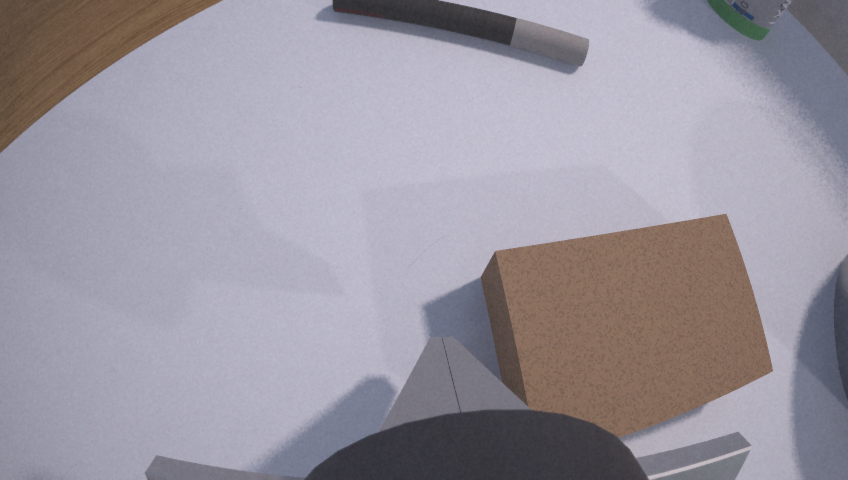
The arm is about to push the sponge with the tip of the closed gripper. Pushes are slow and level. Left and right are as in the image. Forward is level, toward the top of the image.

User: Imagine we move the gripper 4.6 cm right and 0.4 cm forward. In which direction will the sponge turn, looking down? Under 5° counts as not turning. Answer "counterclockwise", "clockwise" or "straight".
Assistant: straight

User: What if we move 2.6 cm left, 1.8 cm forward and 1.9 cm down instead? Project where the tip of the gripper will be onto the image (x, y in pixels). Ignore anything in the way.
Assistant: (363, 303)

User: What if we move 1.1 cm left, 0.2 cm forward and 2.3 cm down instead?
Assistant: (404, 348)

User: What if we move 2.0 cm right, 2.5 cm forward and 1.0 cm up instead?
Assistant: (507, 260)

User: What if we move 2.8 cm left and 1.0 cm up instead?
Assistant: (346, 341)

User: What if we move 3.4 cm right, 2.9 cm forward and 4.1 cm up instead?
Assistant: (587, 206)
